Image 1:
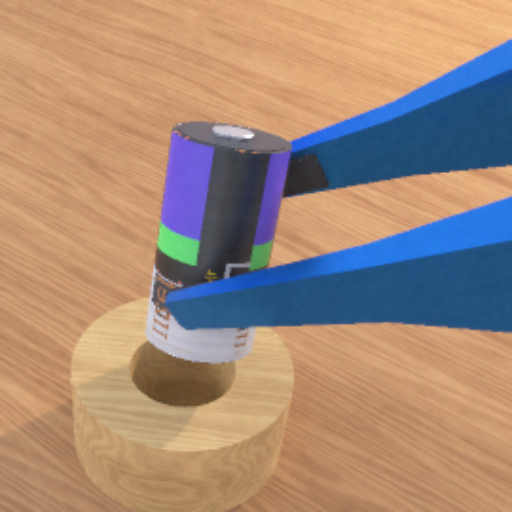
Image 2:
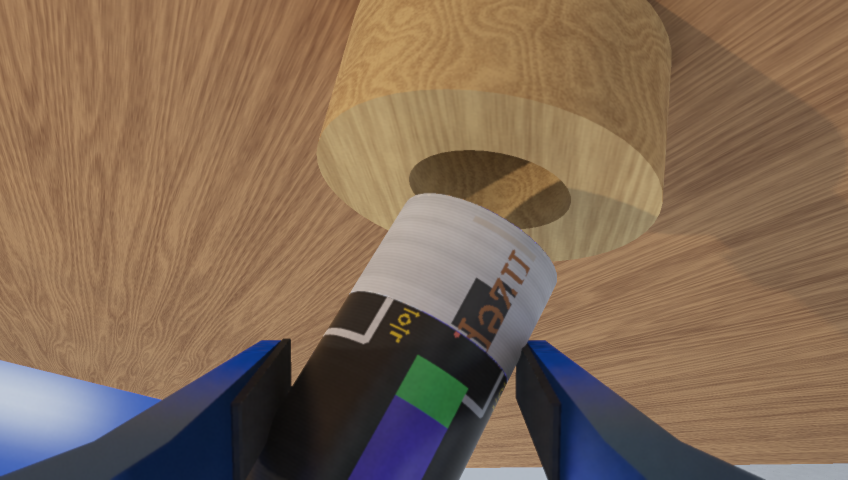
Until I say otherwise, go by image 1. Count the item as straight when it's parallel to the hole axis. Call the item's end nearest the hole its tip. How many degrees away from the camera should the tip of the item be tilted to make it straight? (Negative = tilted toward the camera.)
17°
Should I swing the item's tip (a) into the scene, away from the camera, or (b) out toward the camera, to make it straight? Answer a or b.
a
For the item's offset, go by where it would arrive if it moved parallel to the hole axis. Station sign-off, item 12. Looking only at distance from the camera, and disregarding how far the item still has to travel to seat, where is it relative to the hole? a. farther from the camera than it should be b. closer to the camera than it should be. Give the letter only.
b
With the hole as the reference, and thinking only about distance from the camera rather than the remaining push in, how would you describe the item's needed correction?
Further from the camera
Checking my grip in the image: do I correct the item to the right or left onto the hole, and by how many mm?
Left, 4.3 mm
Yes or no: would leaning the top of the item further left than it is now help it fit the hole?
yes
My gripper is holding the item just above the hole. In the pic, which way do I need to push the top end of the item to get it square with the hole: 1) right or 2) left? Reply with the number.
2
